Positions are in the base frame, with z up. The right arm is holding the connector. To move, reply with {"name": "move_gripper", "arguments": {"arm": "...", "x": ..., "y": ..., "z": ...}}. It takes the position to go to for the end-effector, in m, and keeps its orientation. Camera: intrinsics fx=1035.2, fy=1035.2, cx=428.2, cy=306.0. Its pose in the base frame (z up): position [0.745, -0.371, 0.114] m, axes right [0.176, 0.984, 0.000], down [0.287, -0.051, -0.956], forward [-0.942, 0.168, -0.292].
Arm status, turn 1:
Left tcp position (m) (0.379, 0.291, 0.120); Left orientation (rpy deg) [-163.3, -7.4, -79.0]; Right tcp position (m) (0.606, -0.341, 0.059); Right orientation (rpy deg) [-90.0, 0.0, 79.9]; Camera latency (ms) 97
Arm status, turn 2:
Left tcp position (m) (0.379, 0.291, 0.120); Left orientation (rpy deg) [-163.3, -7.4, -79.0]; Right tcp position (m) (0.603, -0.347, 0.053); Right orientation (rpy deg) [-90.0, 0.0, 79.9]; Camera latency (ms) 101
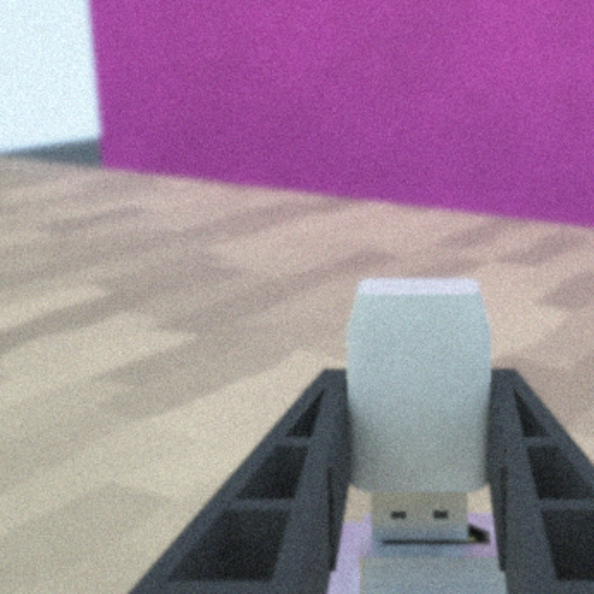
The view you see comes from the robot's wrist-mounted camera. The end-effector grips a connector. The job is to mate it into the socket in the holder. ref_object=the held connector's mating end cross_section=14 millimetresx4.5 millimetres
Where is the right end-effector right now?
(0.603, -0.347, 0.053)
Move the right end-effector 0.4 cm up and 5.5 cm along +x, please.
{"name": "move_gripper", "arguments": {"arm": "right", "x": 0.658, "y": -0.347, "z": 0.057}}
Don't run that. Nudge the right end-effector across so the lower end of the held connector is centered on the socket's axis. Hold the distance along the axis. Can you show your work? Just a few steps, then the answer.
Now at (0.603, -0.347, 0.053)
Move by (0.000, 0.003, 0.000)
x: 0.603 + 0.000 = 0.603
y: -0.347 + 0.003 = -0.344
z: 0.053 + 0.000 = 0.053
Answer: {"name": "move_gripper", "arguments": {"arm": "right", "x": 0.603, "y": -0.344, "z": 0.053}}
